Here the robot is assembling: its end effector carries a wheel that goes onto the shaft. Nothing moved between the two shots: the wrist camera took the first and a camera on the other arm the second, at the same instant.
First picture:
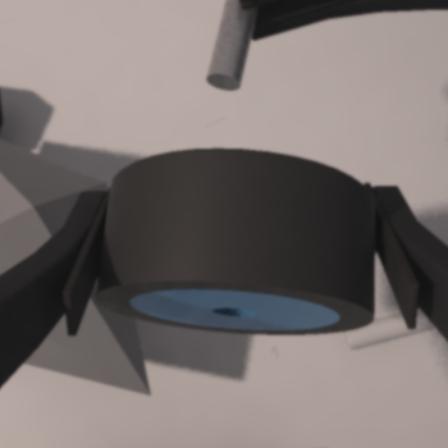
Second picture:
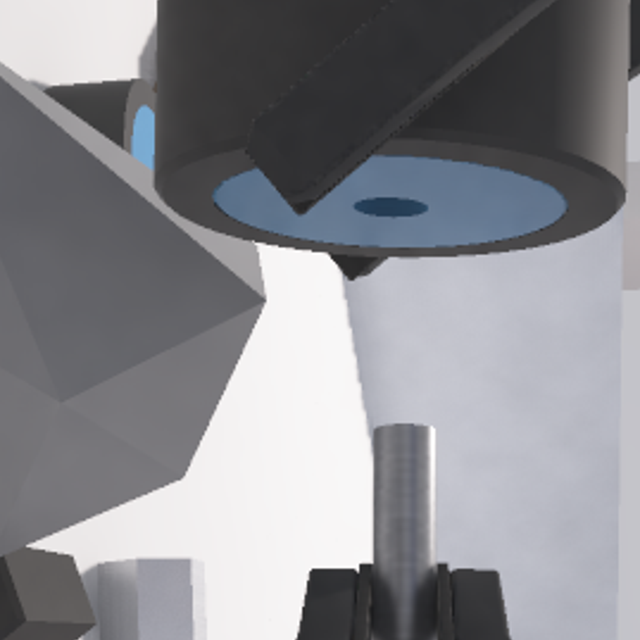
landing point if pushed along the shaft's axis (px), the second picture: [389, 412]
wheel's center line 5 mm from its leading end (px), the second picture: [391, 158]
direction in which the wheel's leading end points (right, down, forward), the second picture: [-0.02, 1.00, -0.01]
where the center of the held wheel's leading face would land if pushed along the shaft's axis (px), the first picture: [265, 93]
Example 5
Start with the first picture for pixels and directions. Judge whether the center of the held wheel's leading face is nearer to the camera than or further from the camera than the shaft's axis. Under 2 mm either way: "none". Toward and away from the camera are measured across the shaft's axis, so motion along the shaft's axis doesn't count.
none
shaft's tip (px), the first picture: [223, 82]
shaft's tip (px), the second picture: [404, 431]
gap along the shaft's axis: 21.1 mm
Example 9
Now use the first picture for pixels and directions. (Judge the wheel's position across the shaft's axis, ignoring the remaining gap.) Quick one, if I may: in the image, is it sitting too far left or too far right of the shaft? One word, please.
right
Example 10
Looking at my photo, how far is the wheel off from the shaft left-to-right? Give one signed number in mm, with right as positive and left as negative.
+8.3 mm
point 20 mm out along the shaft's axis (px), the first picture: [199, 181]
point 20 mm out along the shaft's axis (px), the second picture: [405, 247]
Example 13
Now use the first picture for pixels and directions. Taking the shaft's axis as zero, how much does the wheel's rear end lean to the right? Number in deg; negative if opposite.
7.4
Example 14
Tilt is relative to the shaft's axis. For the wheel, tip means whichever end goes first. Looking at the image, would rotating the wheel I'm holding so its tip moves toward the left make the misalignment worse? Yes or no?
Yes
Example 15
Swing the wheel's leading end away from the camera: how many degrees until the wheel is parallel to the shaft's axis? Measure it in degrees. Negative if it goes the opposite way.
-2.0
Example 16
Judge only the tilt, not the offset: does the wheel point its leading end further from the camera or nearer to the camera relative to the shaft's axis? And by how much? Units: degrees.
further, 2.0°
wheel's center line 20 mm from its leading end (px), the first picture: [234, 308]
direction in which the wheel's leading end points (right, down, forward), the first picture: [0.07, -0.94, 0.35]
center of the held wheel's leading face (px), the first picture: [243, 197]
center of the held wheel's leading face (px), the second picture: [390, 207]
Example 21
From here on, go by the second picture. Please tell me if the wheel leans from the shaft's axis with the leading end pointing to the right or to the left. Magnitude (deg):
left, 0.8°
